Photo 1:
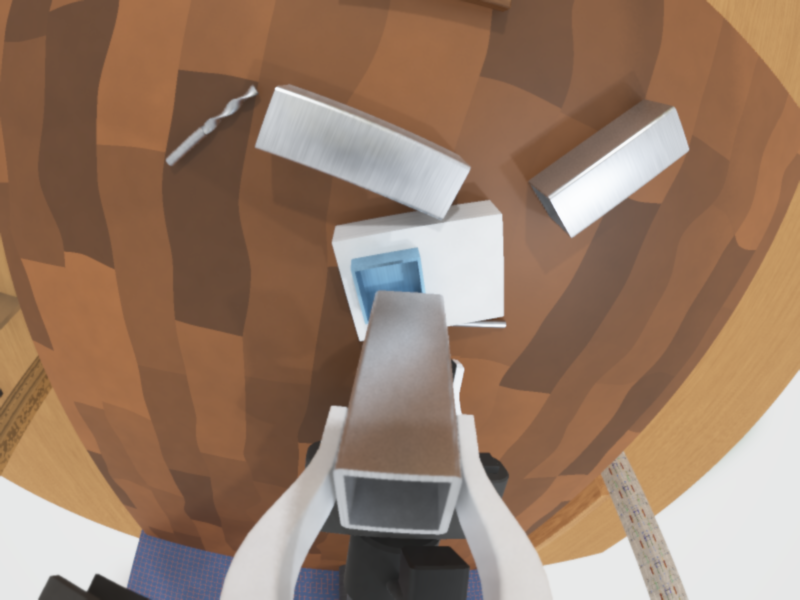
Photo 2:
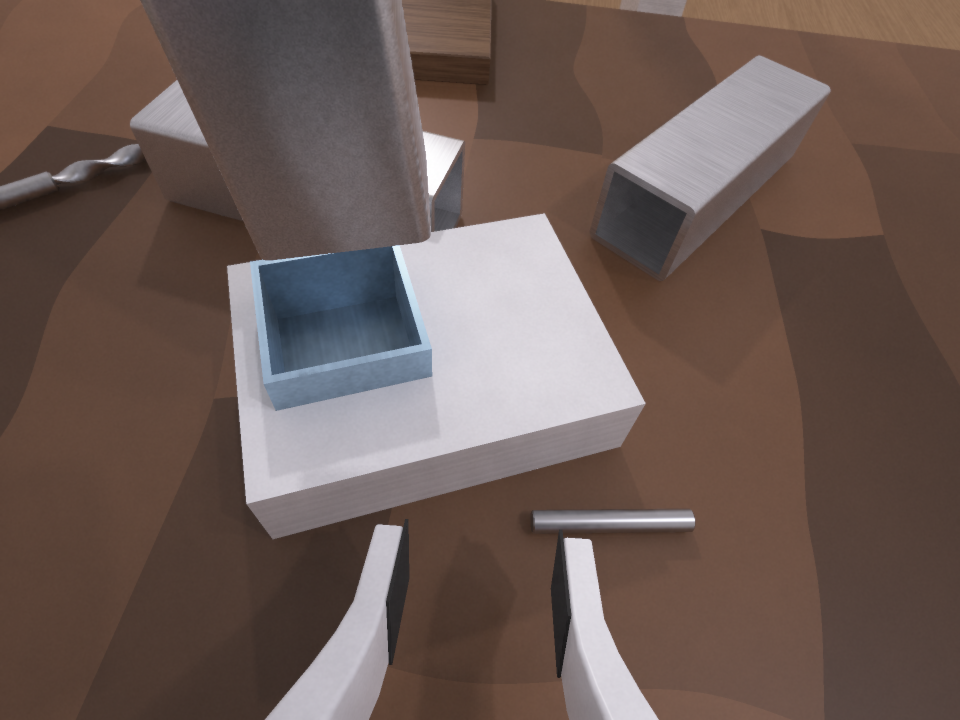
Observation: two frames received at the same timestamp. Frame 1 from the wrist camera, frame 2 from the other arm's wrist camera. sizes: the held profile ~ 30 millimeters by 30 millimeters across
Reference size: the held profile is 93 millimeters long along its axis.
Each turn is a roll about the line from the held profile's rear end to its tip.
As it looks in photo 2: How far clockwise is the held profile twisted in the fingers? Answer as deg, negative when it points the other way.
0
